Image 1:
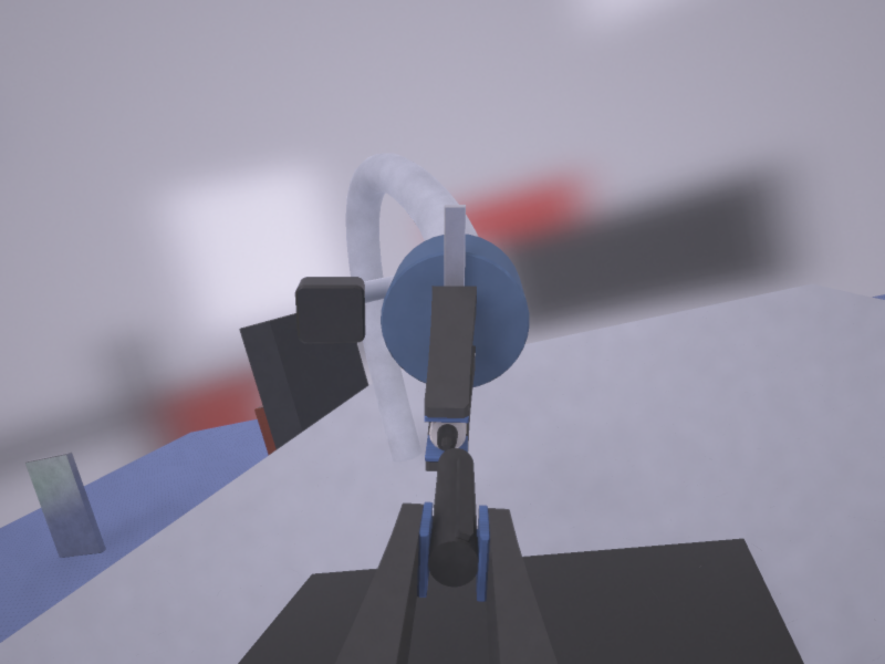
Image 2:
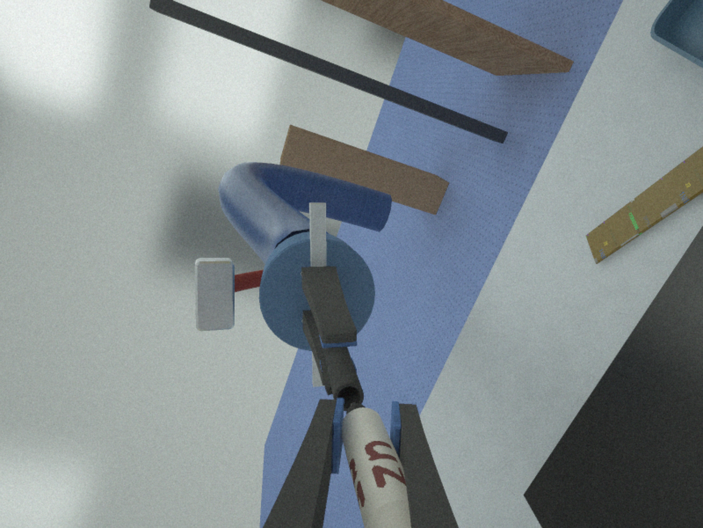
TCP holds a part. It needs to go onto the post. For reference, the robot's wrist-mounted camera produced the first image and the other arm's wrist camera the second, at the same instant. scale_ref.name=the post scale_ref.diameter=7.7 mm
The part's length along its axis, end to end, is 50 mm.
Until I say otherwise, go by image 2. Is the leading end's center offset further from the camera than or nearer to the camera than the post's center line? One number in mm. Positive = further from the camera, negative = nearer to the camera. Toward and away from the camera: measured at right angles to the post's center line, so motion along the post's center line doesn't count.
3.5

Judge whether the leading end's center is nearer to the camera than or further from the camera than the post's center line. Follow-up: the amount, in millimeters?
3.5 mm further

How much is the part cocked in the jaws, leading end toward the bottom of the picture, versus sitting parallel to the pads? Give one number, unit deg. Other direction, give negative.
-1
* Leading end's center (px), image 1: (455, 464)
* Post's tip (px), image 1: (446, 447)
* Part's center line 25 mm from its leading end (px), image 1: (454, 505)
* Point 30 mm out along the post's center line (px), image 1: (441, 488)
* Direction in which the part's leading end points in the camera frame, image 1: [0.04, -0.20, 0.98]
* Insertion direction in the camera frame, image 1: [0.05, -0.17, 0.98]
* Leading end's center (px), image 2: (349, 397)
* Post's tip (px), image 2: (353, 405)
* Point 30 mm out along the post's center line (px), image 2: (340, 368)
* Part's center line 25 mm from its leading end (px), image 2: (341, 369)
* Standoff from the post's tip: 12.2 mm
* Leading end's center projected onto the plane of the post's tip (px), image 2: (354, 415)
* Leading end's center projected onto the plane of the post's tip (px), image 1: (456, 449)

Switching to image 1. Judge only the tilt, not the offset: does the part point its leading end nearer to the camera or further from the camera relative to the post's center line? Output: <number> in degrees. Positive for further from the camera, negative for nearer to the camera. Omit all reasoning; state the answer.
-2

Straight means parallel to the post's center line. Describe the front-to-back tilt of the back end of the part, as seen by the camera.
Leaning away from the camera

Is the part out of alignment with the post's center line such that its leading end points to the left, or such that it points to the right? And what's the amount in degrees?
1 degree left

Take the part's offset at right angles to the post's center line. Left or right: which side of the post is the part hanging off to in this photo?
right

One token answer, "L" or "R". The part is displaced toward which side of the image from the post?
R
